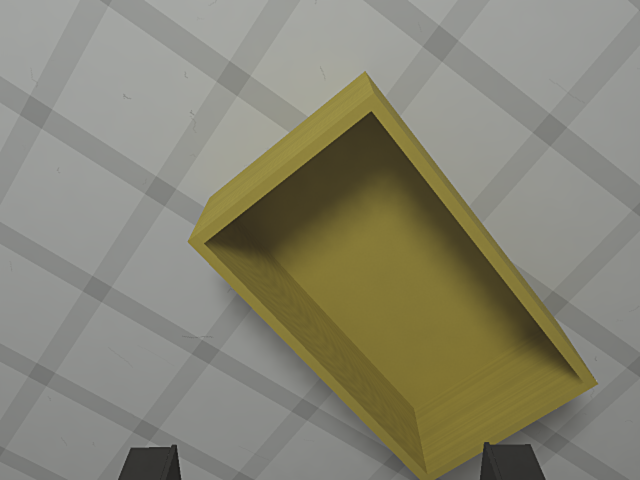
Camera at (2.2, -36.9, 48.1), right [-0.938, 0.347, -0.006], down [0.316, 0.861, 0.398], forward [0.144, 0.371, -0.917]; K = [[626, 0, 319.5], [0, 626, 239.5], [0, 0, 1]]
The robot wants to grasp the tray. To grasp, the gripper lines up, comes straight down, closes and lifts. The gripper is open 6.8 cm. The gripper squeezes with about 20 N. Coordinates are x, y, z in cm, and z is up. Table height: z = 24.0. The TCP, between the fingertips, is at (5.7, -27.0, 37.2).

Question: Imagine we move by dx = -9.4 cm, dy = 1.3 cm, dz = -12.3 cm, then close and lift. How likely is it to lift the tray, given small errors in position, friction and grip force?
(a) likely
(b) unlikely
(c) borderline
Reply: b

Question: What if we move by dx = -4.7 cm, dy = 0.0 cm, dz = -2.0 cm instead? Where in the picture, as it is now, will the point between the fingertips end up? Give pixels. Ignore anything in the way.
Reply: (509, 360)

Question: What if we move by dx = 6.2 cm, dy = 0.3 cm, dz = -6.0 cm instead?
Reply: (154, 392)

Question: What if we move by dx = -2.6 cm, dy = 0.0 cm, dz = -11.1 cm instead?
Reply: (391, 239)

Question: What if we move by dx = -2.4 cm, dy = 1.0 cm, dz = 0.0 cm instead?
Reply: (442, 475)

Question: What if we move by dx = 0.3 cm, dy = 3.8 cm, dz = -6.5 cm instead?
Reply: (356, 413)

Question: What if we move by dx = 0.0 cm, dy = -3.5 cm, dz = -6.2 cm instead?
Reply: (287, 229)
